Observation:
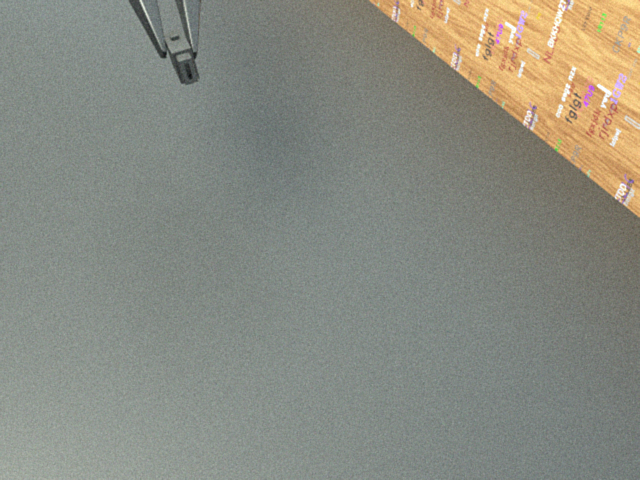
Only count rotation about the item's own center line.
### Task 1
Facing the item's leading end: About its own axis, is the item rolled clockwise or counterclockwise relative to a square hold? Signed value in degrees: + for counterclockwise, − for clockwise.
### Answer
+19
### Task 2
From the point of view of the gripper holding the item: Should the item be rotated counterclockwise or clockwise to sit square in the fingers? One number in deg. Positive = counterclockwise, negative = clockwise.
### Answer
+19
